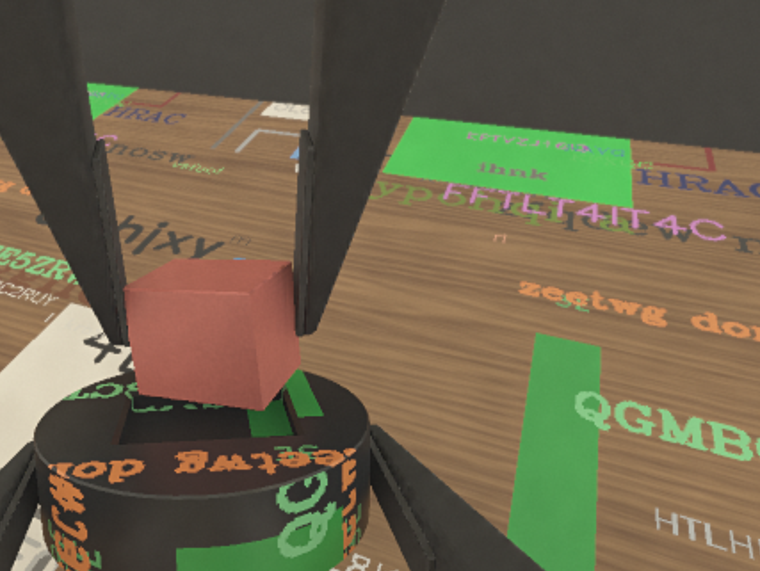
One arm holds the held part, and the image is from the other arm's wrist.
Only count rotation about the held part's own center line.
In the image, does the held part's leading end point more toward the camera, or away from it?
away
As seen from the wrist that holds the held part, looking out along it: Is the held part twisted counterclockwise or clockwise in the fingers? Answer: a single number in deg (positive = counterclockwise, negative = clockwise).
-29.0
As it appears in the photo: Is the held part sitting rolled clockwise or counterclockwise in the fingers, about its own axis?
clockwise
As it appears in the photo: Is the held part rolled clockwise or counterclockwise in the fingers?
clockwise
